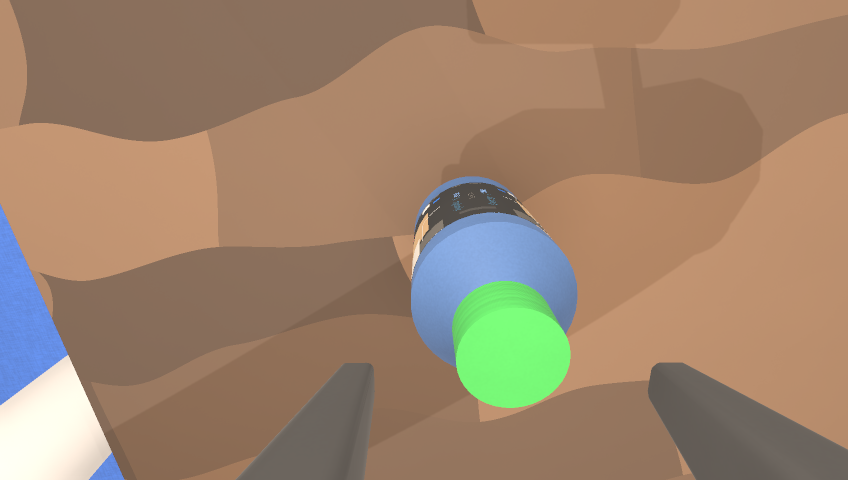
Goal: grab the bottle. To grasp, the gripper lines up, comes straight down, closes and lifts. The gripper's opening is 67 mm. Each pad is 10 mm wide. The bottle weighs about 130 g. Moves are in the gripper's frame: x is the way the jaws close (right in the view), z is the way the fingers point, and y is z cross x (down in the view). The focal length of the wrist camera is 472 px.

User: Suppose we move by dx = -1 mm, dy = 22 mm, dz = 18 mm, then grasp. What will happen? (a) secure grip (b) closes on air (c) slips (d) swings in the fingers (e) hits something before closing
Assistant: b
